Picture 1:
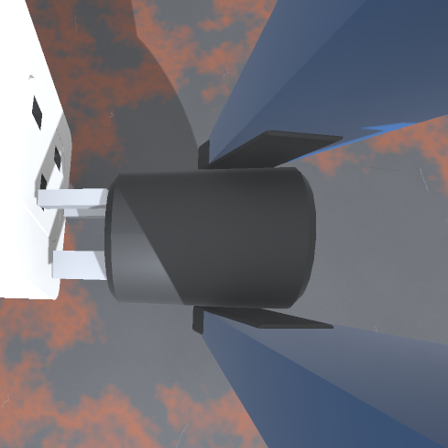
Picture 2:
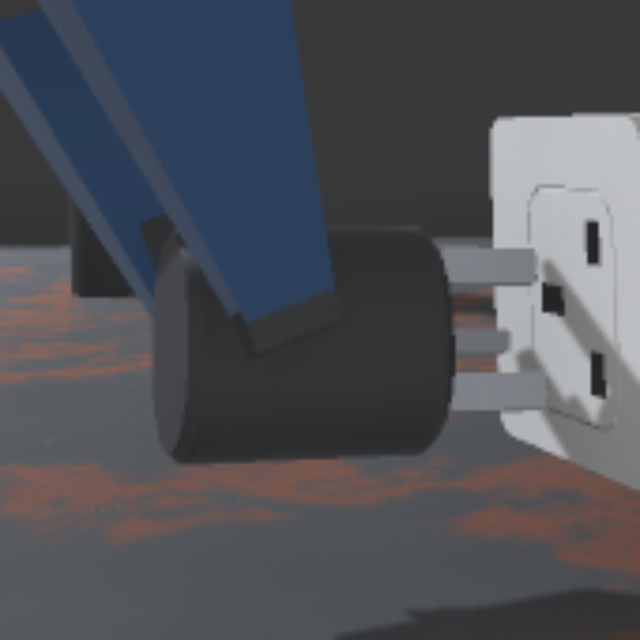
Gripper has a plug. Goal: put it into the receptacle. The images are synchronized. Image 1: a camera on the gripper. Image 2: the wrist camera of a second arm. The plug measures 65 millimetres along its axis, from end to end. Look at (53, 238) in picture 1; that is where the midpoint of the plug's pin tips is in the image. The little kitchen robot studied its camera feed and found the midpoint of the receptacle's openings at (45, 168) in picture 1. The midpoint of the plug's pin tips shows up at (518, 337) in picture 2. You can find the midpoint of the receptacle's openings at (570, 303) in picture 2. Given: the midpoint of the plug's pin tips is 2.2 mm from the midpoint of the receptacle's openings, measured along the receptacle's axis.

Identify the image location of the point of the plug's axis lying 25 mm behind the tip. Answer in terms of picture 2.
(389, 339)
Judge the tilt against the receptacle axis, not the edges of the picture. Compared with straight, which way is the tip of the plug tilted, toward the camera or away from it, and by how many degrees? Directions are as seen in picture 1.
Away from the camera, 4°
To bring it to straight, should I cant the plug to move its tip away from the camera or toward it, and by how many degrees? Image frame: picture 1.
Tip toward the camera, 4°
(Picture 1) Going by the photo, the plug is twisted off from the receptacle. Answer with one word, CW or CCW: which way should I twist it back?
CW
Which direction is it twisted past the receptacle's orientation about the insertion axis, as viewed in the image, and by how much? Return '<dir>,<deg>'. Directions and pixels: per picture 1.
counterclockwise,16
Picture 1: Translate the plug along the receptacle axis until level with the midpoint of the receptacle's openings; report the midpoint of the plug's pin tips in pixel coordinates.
(46, 238)
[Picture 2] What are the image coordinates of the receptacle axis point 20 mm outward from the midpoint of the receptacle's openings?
(464, 311)
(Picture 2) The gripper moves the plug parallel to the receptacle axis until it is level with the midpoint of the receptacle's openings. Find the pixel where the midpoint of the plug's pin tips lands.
(529, 336)
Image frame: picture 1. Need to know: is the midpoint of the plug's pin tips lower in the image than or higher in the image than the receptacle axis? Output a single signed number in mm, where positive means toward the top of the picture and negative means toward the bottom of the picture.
-20
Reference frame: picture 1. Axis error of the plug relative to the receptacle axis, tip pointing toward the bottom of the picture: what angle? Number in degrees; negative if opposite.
1
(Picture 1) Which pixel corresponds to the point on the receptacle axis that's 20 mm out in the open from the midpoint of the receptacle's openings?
(115, 167)
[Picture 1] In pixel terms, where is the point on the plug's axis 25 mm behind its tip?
(139, 239)
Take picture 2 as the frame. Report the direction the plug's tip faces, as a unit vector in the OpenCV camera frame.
[0.93, 0.06, 0.35]
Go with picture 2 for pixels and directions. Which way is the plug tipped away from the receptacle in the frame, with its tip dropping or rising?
dropping
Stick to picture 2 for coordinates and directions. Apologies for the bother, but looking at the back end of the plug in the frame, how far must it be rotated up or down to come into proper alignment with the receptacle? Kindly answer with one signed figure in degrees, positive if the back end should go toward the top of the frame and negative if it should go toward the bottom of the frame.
-4°
